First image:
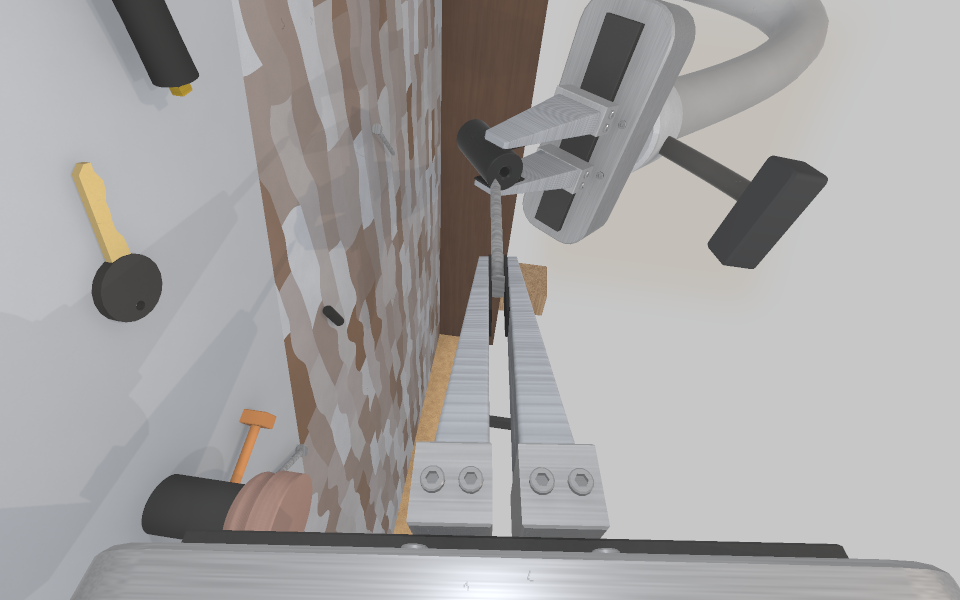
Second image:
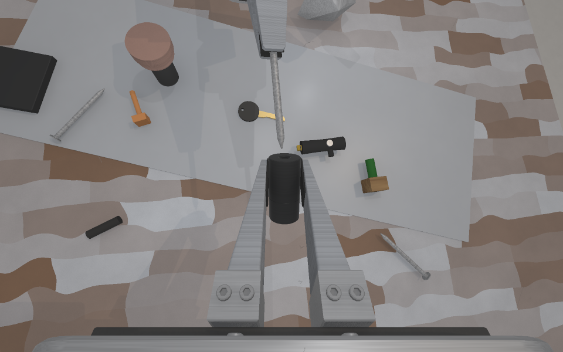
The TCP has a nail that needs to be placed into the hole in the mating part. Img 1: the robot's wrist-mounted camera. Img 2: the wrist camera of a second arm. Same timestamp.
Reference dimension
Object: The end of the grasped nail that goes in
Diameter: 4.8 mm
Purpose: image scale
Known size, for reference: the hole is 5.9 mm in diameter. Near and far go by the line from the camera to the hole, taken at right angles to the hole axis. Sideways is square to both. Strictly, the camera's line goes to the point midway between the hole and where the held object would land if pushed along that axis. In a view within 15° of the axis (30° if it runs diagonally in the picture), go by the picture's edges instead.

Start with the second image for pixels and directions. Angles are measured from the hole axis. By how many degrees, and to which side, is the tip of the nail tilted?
5° to the right
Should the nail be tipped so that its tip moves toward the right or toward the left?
Its tip should move toward the left.
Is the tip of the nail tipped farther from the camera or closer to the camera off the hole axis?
closer
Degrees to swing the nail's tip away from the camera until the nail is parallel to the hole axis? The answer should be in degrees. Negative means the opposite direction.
23
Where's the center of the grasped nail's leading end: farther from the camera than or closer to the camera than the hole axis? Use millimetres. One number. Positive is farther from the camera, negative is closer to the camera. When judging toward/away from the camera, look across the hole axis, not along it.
6.9
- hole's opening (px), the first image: (505, 172)
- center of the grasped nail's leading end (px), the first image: (495, 179)
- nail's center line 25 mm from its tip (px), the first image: (496, 208)
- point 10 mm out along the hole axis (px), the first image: (514, 182)
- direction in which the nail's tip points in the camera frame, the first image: [0.02, -0.73, 0.69]
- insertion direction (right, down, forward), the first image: [-0.38, -0.67, 0.63]
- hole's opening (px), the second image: (284, 157)
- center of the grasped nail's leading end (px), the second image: (281, 149)
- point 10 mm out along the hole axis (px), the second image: (284, 141)
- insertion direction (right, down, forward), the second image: [0.00, 0.94, 0.33]
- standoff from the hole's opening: 3.5 mm
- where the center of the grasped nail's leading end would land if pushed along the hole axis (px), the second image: (281, 154)
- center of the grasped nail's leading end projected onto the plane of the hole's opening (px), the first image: (492, 175)
